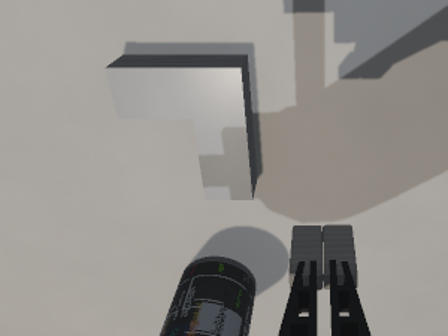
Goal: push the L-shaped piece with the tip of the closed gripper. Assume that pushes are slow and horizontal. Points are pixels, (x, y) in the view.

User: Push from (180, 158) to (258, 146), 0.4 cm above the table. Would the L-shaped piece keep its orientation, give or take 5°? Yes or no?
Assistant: No
